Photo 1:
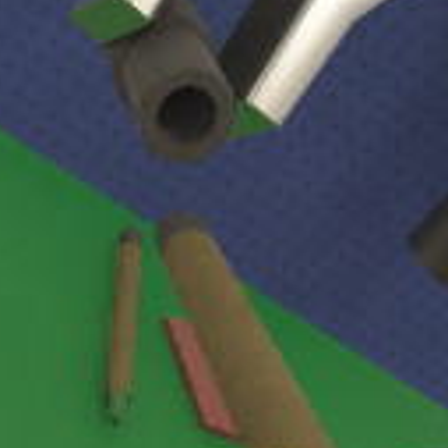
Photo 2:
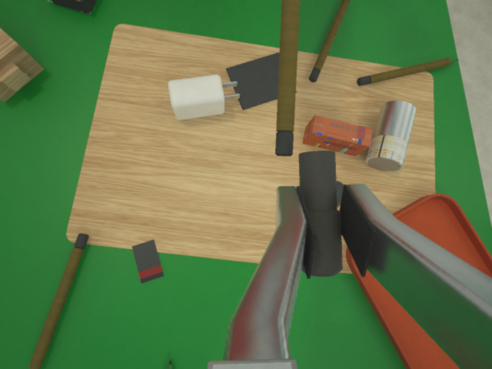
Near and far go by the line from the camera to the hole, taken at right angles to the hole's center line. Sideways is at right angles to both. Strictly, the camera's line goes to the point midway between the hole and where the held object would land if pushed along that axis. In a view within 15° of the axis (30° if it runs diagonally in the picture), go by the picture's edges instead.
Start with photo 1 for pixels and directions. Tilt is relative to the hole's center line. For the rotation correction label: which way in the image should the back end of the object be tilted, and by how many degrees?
Left, 3°
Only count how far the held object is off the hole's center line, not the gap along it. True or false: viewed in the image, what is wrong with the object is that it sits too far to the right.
False
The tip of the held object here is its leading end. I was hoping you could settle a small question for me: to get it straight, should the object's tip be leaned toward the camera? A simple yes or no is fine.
Yes
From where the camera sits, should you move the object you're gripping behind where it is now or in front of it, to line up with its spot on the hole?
In front
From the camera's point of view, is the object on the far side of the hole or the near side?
The far side
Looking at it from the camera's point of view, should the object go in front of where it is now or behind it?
front
